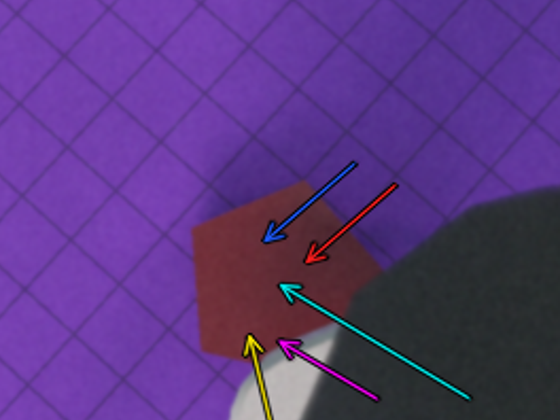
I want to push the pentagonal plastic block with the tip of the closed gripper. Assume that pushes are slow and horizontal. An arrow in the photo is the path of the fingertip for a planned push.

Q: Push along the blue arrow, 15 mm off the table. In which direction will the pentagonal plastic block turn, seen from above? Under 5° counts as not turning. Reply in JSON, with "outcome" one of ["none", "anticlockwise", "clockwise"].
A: {"outcome": "anticlockwise"}
